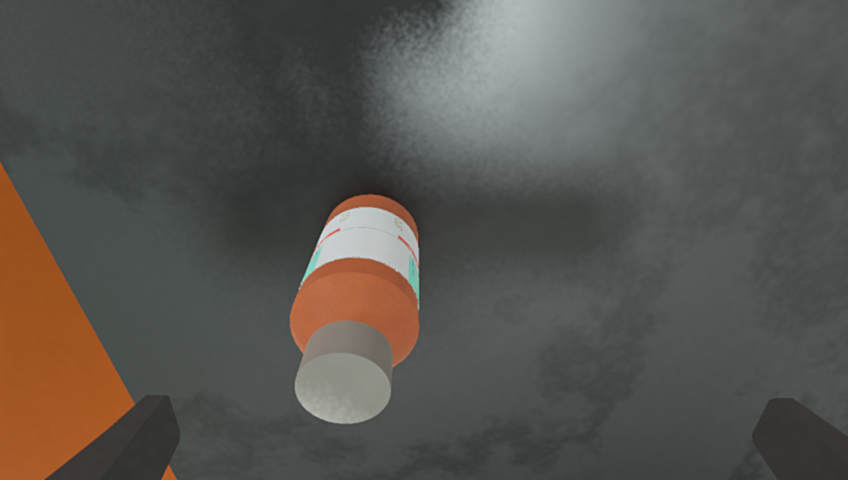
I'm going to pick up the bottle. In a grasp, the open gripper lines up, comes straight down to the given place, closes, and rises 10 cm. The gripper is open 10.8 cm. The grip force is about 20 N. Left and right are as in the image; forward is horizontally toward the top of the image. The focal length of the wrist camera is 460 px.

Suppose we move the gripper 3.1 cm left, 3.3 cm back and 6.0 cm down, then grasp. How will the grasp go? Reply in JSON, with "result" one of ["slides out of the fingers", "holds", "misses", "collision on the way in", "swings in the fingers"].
{"result": "holds"}

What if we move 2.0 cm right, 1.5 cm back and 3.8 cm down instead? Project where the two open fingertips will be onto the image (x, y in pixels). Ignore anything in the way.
(330, 343) and (724, 346)

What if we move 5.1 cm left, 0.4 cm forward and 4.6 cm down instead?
(59, 269) and (467, 274)

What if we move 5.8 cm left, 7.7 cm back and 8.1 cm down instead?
(171, 393) and (433, 394)

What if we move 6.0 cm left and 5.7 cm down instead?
(57, 261) and (431, 265)
